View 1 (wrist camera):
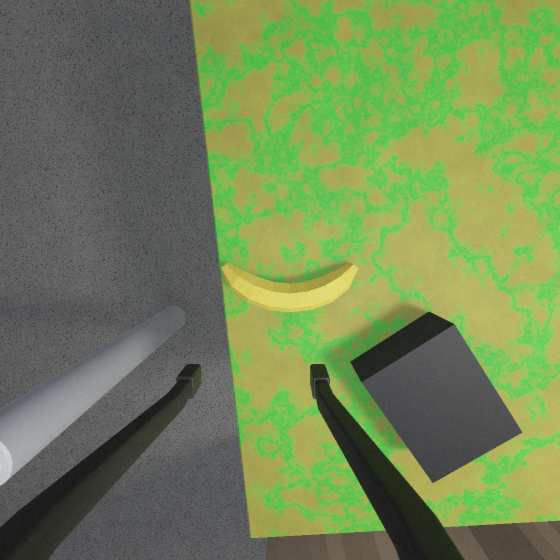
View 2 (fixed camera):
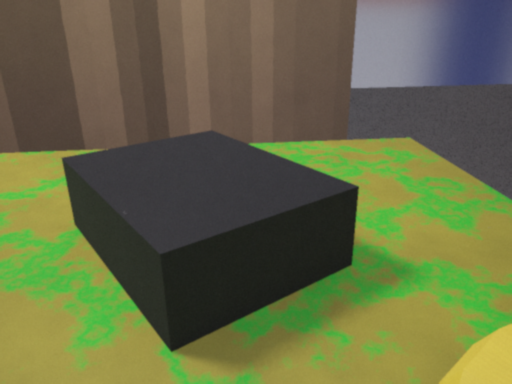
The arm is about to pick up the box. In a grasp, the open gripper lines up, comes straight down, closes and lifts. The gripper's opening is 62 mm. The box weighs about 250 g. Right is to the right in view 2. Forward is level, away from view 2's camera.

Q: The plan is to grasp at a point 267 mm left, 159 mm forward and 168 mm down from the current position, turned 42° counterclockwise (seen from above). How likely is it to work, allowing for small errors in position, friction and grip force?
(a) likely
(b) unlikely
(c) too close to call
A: b
